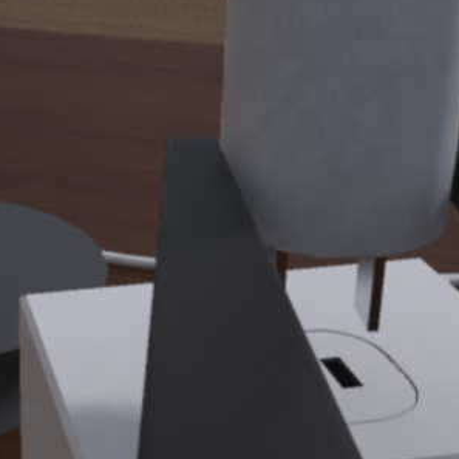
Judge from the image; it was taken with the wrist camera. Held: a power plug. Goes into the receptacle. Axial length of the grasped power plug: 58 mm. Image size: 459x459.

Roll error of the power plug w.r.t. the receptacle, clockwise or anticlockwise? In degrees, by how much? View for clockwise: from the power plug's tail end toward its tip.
Clockwise, 9.7 deg

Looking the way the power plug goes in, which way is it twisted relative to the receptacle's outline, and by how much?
Clockwise, 9.7°

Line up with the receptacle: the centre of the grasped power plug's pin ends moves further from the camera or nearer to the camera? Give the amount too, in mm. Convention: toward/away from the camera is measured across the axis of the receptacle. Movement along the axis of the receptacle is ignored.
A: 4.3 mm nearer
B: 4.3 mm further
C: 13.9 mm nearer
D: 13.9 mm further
B

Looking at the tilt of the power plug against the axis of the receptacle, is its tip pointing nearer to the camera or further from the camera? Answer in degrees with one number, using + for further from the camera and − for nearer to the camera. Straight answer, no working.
2.9

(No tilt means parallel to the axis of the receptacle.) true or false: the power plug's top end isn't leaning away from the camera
true

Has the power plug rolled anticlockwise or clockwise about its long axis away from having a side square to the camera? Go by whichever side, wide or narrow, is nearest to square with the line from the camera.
Anticlockwise
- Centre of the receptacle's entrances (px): (299,376)
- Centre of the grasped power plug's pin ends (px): (318,321)
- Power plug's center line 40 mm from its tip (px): (343,39)
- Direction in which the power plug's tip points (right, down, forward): [0.02, 0.94, 0.34]
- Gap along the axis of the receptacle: 11.5 mm
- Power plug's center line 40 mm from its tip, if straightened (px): (339,34)
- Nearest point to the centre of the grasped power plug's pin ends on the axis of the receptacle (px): (303,304)
